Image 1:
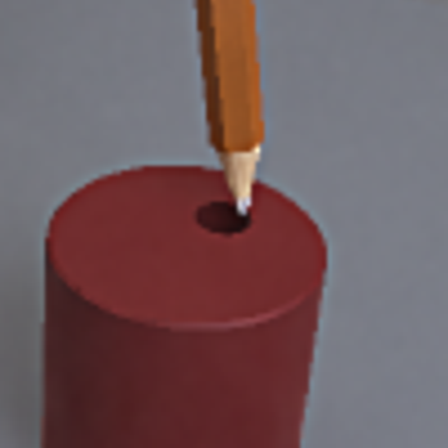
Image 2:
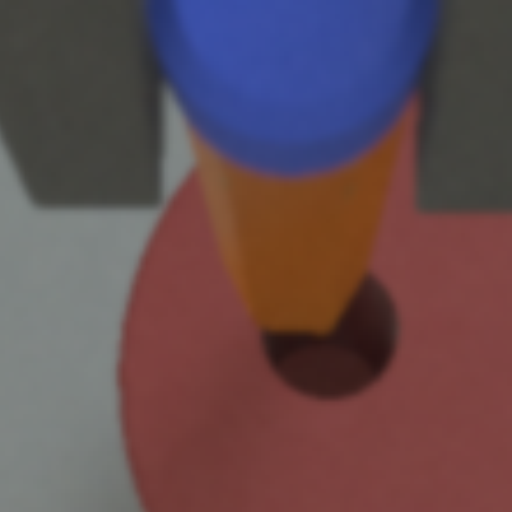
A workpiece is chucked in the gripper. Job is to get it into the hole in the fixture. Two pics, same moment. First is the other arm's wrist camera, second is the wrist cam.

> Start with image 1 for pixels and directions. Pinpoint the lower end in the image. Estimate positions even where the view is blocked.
[243, 212]
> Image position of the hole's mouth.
[223, 217]
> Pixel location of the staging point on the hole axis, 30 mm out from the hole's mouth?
[237, 72]
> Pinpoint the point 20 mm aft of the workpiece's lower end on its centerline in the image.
[234, 113]
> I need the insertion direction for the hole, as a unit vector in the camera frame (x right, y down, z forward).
[-0.05, 0.86, 0.51]
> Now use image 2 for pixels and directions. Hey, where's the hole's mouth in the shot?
[330, 330]
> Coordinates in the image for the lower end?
[296, 289]
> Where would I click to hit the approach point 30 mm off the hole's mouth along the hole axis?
[343, 187]
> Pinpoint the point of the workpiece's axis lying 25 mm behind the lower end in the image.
[295, 241]
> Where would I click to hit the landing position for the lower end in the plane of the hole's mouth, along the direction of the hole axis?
[295, 291]
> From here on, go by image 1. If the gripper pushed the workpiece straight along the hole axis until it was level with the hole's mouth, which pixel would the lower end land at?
[242, 214]
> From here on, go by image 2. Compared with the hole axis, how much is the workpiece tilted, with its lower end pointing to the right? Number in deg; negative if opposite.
0
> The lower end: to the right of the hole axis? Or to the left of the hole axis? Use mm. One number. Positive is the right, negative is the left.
-3
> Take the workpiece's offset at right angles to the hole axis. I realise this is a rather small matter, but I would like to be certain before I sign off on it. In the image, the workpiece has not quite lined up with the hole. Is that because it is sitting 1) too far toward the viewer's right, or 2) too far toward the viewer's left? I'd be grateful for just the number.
2
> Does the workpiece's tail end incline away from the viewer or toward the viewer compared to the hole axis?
toward
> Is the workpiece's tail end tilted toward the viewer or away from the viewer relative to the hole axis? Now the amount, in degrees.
10° toward
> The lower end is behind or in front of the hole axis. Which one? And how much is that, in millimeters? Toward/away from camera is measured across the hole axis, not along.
3 mm behind
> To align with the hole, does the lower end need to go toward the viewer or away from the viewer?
toward
